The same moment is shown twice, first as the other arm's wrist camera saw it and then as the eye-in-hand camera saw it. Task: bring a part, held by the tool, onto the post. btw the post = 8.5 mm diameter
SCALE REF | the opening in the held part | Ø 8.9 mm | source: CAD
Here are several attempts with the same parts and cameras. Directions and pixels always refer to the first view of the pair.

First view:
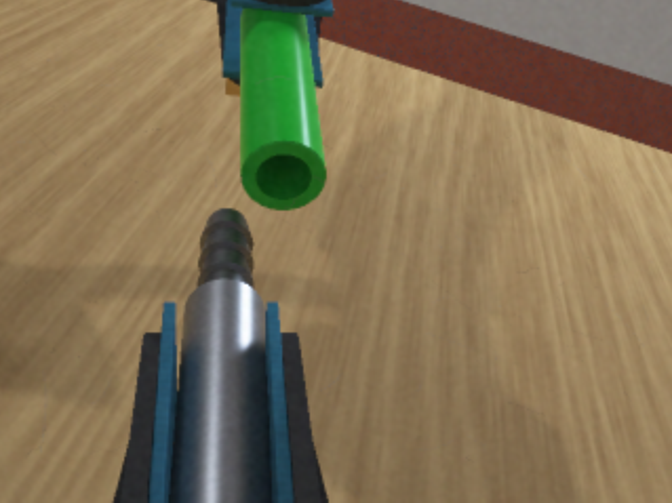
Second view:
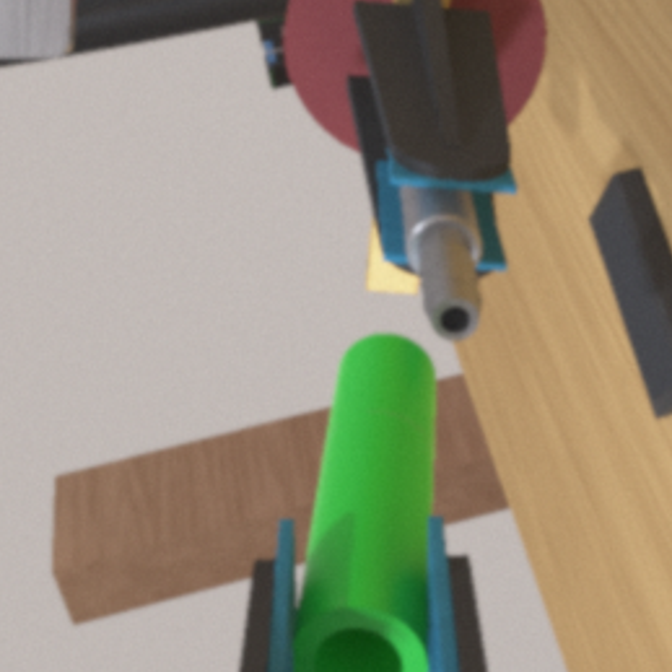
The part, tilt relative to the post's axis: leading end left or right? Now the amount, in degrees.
0°
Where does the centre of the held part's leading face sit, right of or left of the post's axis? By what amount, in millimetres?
Right, 9.3 mm
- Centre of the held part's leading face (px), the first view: (283, 177)

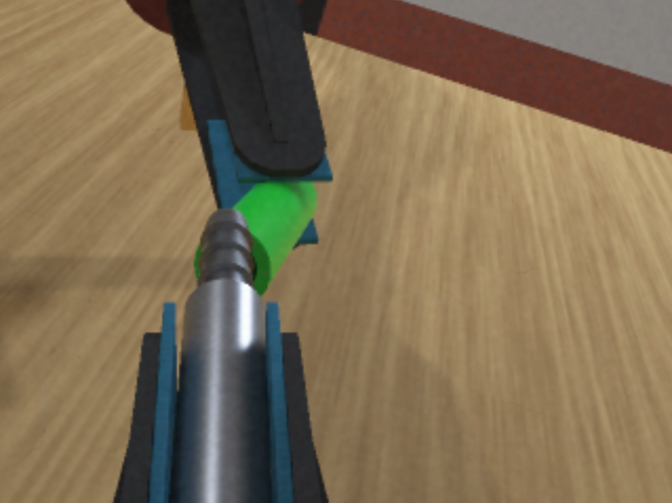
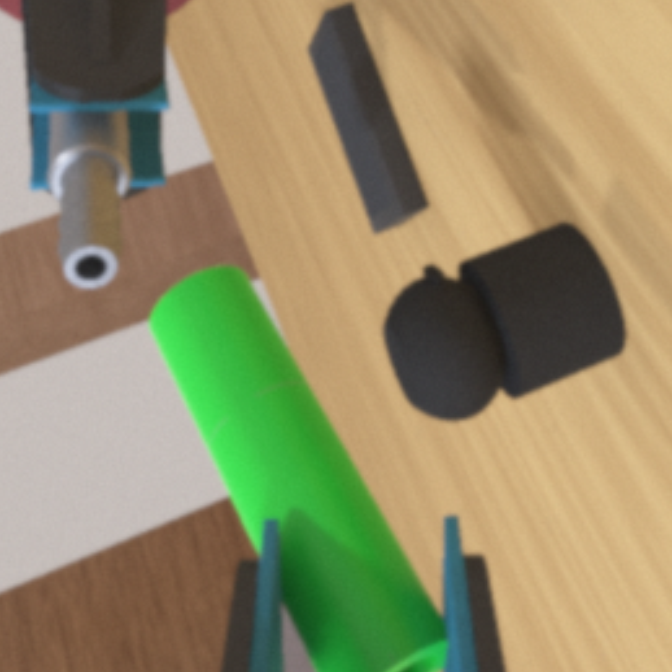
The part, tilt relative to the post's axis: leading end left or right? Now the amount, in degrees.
Left, 14°
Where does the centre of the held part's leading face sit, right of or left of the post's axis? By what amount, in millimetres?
Right, 1.0 mm
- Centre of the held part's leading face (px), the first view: (231, 267)

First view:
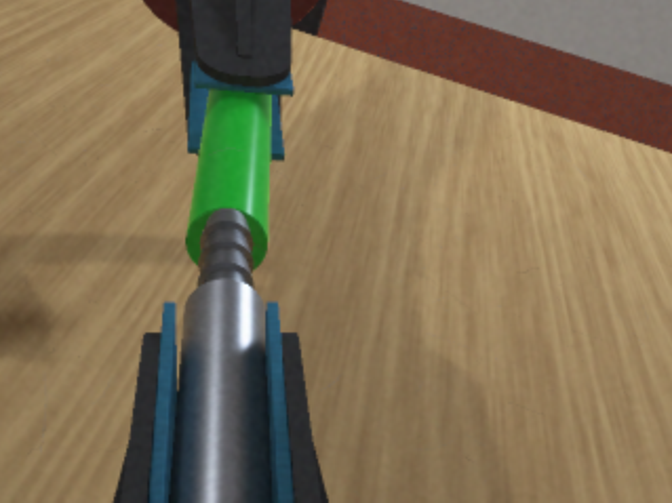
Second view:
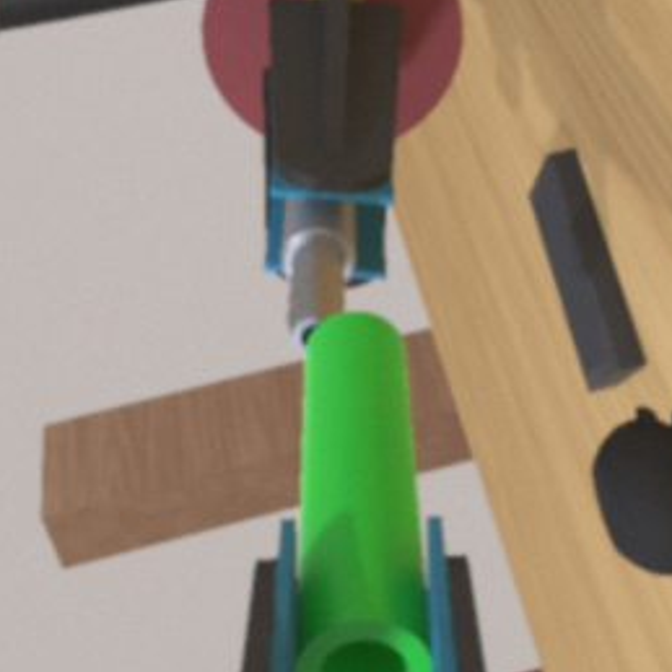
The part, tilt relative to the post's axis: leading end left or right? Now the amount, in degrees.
Left, 2°
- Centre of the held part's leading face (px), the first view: (226, 244)

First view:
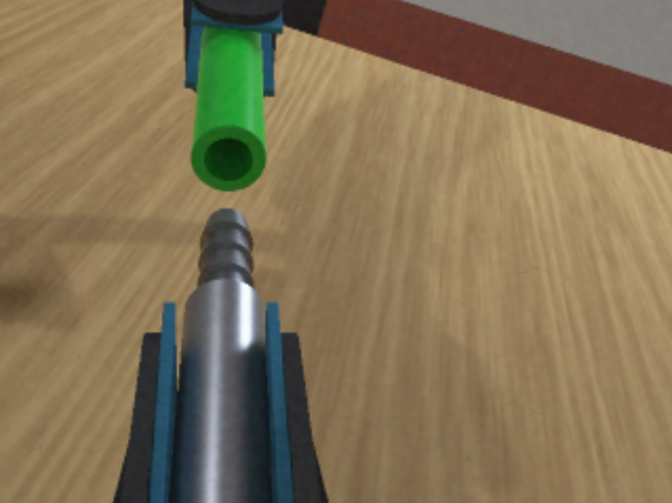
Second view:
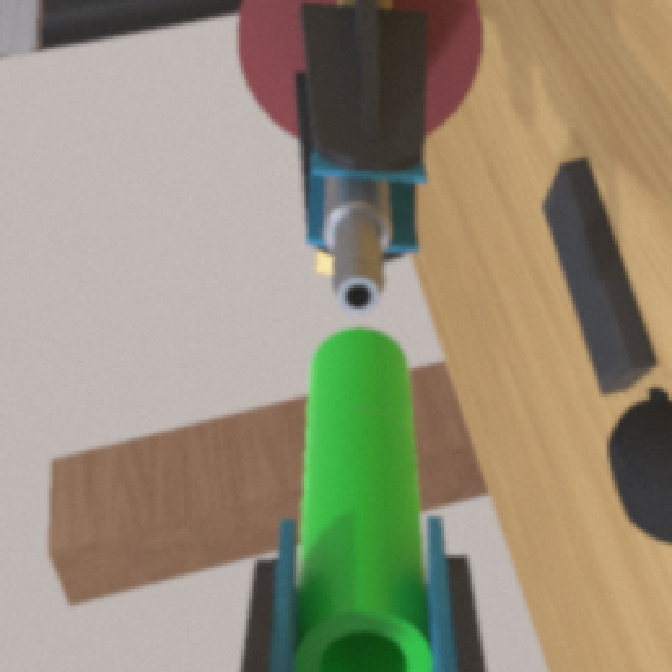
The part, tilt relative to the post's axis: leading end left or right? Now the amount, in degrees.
0°
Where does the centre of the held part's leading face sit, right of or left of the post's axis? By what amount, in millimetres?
0.0 mm
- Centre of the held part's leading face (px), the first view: (228, 159)

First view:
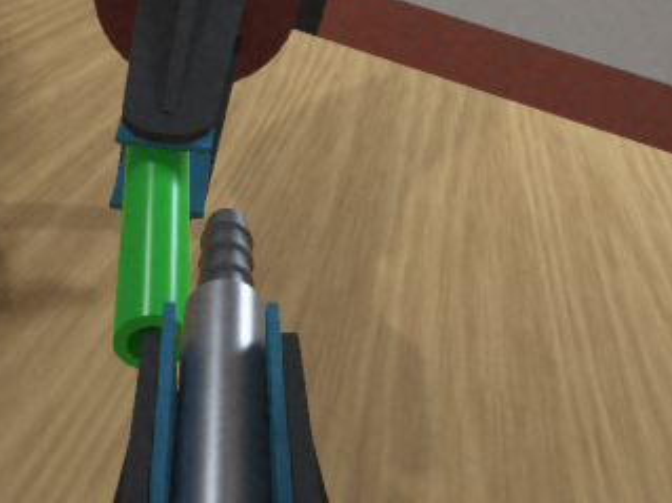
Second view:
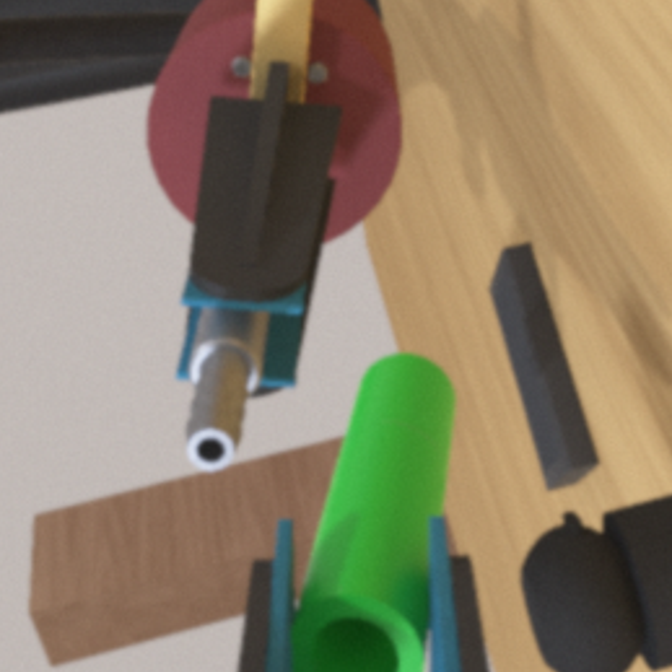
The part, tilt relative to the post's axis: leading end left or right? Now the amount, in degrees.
Right, 4°
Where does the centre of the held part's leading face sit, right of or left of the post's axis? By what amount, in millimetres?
Left, 11.1 mm
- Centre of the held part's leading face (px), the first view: (151, 344)

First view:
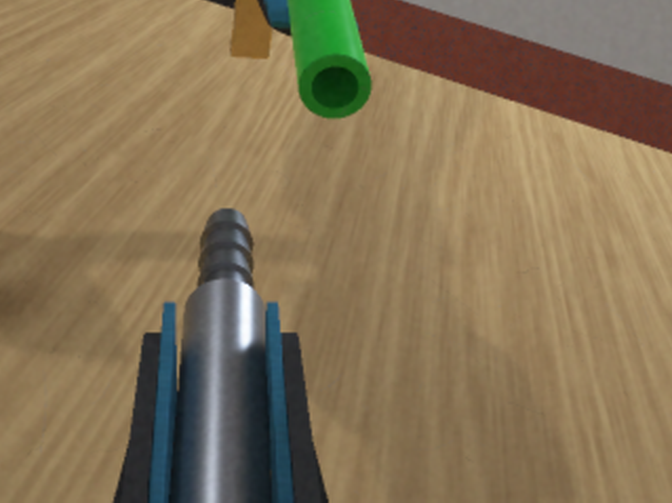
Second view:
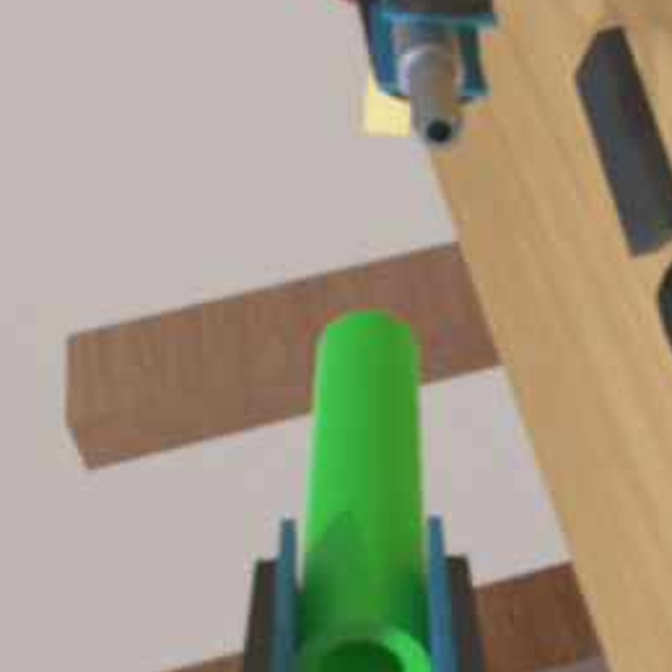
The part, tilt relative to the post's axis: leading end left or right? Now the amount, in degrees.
0°
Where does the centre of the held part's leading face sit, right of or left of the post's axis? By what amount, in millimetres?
Right, 20.6 mm
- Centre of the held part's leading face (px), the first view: (335, 87)
